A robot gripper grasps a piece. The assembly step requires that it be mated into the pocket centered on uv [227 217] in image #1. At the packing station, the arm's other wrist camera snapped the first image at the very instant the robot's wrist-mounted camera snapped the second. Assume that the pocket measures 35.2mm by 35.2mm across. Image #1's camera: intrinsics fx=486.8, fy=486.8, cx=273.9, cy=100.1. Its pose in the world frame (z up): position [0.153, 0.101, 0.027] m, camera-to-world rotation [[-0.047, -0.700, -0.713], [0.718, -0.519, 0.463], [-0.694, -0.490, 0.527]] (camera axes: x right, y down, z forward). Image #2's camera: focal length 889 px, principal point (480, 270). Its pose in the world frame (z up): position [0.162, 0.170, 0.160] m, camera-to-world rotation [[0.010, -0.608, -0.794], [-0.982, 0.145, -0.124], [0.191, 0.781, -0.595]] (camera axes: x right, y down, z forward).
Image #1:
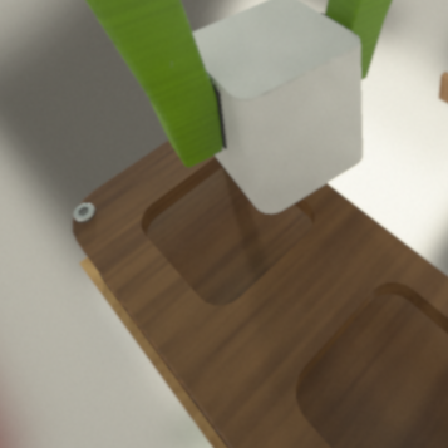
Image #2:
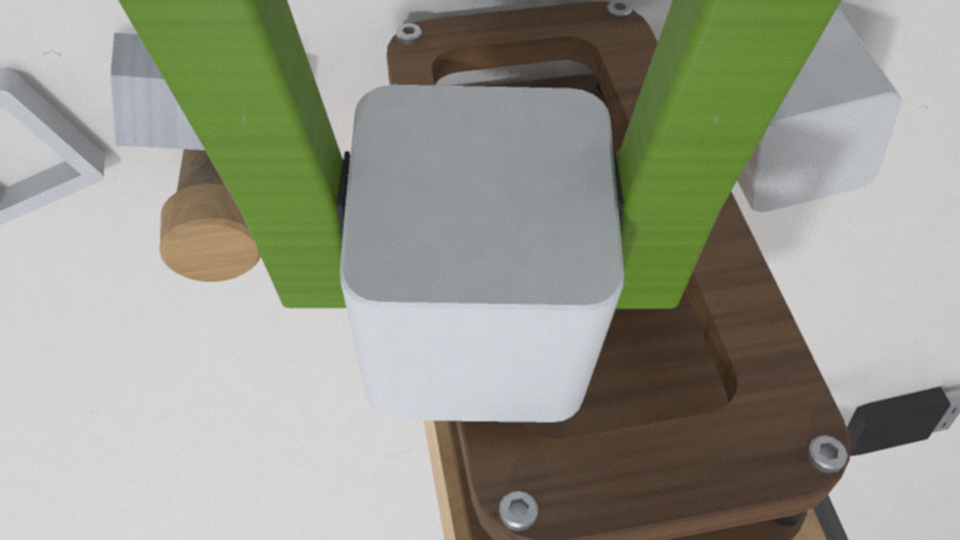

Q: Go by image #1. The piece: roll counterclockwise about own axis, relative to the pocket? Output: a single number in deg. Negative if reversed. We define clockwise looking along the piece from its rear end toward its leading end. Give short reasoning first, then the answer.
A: Across its leading end, its midline runs from (235, 179) to (331, 126)
Matched to the pocket, that would run from (242, 186) to (324, 121)
So it's rolled about 11° clockwise
Answer: -11
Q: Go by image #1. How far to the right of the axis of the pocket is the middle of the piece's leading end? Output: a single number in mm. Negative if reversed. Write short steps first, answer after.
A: Leading end at (285, 151), pocket at (227, 217)
Gap along the axis ≈ 7.5 mm
Pushed straight in, it lands at (286, 168)
Its miss has a component of 64.7 px right
Scale that way ≈ 3.77 px/mm
Offset = 64.7 / 3.77 = 17.2 mm
Answer: +17.2
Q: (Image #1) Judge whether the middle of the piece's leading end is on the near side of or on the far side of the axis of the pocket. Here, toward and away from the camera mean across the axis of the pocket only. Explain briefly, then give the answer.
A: Image #1: leading end at (285, 151), pocket at (227, 217)
Image #2: leading end at (475, 322), pocket at (605, 328)
Let g be the gap along the axis, d the offset away from image #1's camera, and s the offset to the right in image #1
s ≈ 17.2 mm
In image #1 it looks 12.9 mm out along the axis: 0.53 g + 0.84 d - 0.11 s = 12.9
In image #2 it looks -3.5 mm out along the axis: 0.57 g - 0.81 d + 0.15 s = -3.5
Solving: g = 7.6 mm, d = 12.8 mm
Answer: Far side
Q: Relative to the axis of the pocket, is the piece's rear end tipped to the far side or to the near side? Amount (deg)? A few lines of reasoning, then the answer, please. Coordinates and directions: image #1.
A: If it were straight, the piece would be seen about 38° from end-on
It's seen about 45° from end-on
Its rear end leans 45 - 38 = 7° to the far side, so its leading end points to the near side
Answer: Far side, 7 deg
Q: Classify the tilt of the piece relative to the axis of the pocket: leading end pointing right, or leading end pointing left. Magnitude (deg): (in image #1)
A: Right, 4 deg
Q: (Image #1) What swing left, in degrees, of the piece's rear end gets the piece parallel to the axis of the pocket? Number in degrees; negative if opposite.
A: -4
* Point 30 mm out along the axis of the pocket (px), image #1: (210, 143)
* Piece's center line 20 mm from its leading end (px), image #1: (275, 93)
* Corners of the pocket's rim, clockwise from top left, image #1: (131, 218), (234, 142), (325, 217), (217, 318)
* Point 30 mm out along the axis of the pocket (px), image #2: (633, 203)
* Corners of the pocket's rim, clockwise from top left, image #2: (477, 259), (675, 230), (750, 406), (522, 445)
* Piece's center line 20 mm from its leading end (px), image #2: (478, 254)
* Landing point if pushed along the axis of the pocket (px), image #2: (474, 349)
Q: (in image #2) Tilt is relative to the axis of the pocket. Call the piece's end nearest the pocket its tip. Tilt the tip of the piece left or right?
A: Right
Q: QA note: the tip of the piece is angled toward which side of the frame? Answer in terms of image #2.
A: Left
